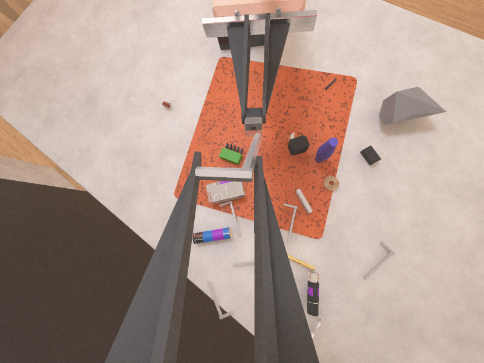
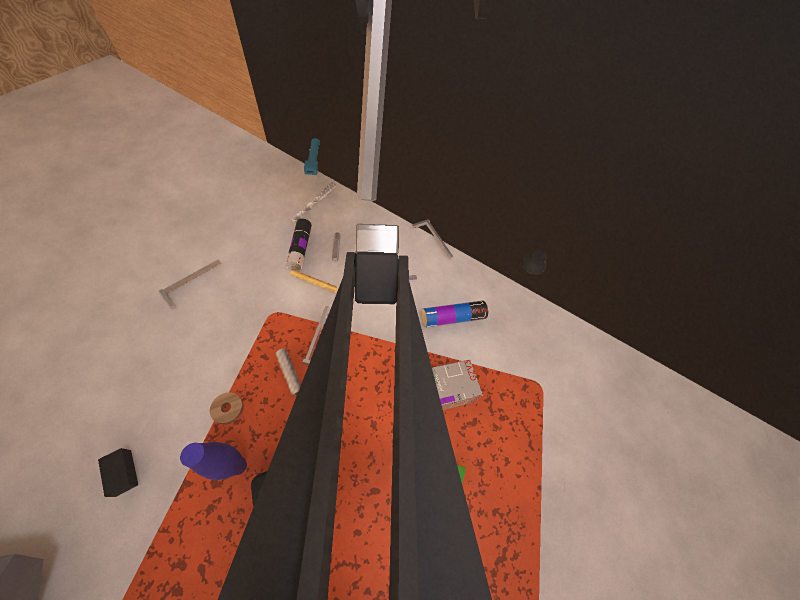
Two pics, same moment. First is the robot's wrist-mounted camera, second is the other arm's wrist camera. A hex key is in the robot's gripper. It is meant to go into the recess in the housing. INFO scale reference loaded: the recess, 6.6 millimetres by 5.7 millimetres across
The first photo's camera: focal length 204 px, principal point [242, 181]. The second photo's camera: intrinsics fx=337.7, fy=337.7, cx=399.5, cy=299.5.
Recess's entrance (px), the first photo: [253, 130]
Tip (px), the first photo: [258, 136]
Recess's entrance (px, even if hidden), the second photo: [377, 227]
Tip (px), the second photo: [366, 199]
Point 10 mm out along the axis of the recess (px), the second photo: [378, 195]
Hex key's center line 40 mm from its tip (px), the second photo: [376, 47]
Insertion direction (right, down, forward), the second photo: [-0.02, 1.00, 0.04]
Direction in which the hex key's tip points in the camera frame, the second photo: [-0.11, 0.92, 0.37]
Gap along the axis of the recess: 8.6 mm
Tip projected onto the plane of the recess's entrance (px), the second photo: [365, 227]
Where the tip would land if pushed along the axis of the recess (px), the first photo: [258, 129]
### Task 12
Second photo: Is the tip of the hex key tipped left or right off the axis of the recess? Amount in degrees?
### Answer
Left, 3 degrees
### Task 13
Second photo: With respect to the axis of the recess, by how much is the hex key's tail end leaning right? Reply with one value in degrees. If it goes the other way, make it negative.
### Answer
3
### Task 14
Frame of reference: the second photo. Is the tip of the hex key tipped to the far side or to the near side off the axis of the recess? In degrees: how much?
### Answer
Far side, 20 degrees
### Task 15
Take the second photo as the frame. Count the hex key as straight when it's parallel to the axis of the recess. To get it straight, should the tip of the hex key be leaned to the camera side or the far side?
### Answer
Lean it 20° to the camera side.
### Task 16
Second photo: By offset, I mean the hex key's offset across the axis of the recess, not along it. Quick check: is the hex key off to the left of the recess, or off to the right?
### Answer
It's off to the left.
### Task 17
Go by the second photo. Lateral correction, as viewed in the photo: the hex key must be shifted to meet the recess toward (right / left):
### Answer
Right
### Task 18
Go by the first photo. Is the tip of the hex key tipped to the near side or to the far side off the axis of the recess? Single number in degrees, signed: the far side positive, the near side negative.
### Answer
20
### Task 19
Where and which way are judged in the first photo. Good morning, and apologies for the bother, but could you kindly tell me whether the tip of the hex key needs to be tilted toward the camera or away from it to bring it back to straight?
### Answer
Toward
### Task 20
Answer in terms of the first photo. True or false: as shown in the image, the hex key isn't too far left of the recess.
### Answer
True
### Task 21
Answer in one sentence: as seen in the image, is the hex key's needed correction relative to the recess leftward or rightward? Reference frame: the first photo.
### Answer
Its needed correction is leftward.
